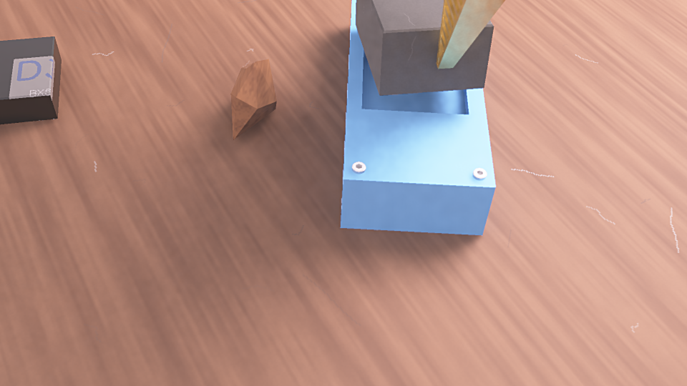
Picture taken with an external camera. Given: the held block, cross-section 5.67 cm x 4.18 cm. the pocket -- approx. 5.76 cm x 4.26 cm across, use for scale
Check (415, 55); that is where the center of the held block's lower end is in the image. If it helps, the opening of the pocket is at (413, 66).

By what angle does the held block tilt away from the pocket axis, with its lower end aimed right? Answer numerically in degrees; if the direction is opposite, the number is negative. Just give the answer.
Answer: 2
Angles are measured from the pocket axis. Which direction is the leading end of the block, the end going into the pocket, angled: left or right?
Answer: right
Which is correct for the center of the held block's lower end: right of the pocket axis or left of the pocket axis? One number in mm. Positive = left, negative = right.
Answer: -0.3
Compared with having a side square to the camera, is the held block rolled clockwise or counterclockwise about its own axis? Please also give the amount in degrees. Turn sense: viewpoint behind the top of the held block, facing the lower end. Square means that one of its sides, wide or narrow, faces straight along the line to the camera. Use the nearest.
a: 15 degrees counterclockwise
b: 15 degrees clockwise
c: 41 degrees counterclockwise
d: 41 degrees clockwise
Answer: a
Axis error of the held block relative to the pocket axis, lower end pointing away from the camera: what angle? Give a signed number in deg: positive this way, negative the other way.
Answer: -7
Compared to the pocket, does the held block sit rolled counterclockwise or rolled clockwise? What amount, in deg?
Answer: counterclockwise, 11 degrees
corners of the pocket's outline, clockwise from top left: (364, 22), (459, 28), (469, 114), (361, 109)
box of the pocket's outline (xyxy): [361, 22, 469, 114]
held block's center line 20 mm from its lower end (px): (419, 11)
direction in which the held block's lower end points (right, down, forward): [-0.02, 0.76, 0.65]
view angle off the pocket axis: 52 degrees
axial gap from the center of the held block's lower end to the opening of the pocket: 5.5 mm
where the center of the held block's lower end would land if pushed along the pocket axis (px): (414, 66)
